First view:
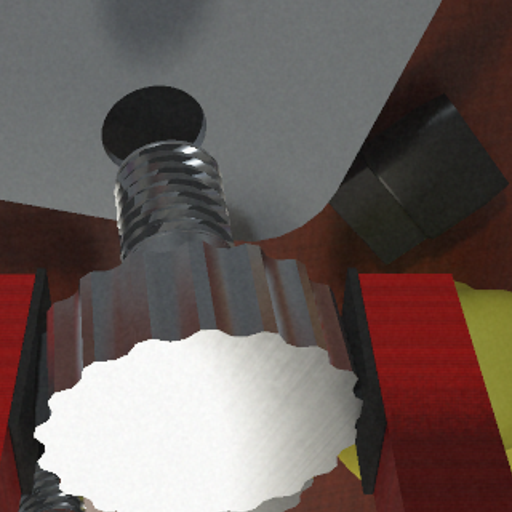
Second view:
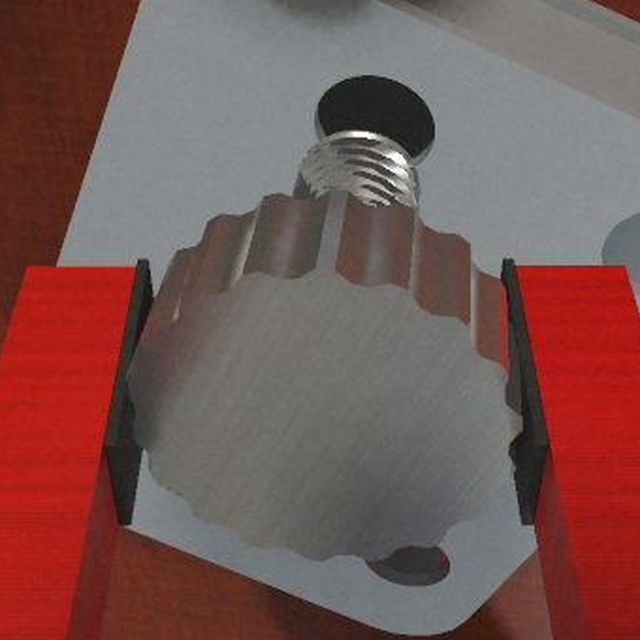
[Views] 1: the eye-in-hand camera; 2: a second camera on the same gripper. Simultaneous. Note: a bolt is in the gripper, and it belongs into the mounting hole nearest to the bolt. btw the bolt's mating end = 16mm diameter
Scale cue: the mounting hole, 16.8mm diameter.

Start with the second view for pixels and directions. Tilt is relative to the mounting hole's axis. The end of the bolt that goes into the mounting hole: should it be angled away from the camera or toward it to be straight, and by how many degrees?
Toward the camera, 6°
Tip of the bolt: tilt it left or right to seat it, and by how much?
Right by 4°
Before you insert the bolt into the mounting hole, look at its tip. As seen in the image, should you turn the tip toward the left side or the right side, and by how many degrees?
The right side, 4 degrees
